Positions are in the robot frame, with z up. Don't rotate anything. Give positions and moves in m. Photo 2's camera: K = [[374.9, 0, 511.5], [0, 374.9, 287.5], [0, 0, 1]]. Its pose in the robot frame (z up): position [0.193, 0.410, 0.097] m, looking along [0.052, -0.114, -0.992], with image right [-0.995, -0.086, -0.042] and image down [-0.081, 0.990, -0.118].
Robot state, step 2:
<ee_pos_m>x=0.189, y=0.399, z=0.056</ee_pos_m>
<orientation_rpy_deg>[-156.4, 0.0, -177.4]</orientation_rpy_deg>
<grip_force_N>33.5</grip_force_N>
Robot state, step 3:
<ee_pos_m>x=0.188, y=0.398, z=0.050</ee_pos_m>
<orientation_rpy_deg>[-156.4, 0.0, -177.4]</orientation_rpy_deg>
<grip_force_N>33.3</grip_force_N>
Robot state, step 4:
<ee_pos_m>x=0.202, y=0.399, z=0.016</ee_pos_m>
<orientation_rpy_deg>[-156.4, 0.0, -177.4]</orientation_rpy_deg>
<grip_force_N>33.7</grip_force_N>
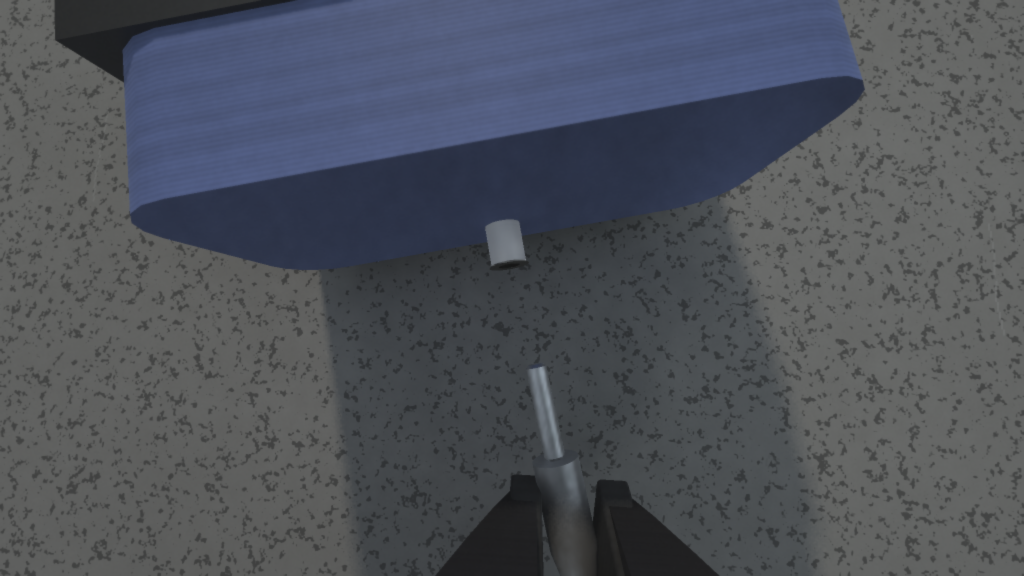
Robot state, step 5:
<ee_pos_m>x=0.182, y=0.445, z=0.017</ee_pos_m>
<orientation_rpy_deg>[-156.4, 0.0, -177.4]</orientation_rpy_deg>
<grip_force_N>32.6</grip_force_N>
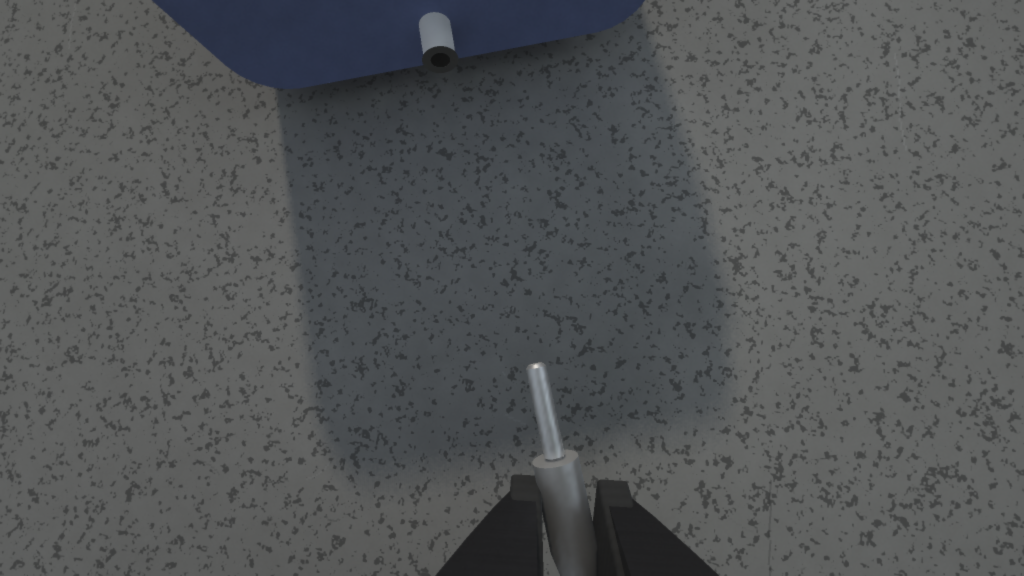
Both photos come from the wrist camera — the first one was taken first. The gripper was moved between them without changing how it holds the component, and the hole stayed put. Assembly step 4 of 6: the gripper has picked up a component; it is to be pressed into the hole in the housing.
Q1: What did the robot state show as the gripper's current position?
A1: x=0.182, y=0.445, z=0.017
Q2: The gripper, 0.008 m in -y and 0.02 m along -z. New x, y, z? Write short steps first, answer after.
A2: Now at x=0.182, y=0.445, z=0.017
Move by x=0.000, y=-0.008, z=-0.020
x: 0.182 + 0.000 = 0.182
y: 0.445 - 0.008 = 0.437
z: 0.017 - 0.020 = -0.003
Answer: x=0.182, y=0.437, z=-0.003
